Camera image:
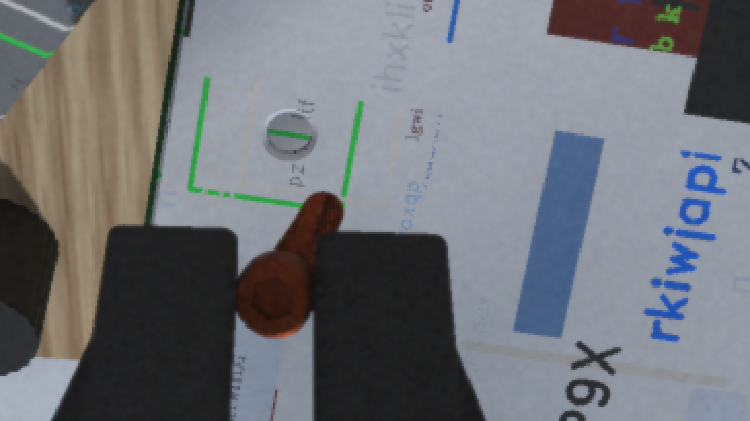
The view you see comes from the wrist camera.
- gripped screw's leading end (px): (323, 211)
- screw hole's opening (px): (289, 135)
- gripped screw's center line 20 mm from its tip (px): (293, 263)
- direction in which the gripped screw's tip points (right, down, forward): [0.13, -0.04, 0.99]

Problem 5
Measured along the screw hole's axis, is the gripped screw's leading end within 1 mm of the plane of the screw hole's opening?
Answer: no
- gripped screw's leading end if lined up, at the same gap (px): (287, 258)
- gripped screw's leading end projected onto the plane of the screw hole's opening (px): (320, 94)
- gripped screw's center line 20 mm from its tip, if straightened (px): (326, 314)

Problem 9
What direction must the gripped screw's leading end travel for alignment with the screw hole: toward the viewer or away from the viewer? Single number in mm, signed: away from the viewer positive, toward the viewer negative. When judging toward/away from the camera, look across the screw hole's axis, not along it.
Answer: 5

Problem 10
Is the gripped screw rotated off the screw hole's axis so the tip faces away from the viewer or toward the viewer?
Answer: away

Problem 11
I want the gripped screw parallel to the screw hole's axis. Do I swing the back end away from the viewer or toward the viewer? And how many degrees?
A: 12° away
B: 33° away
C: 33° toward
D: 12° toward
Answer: A

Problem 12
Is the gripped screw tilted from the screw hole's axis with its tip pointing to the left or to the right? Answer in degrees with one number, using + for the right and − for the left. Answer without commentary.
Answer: 8

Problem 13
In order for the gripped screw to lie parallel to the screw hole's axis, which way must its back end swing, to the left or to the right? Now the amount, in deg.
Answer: 8° right
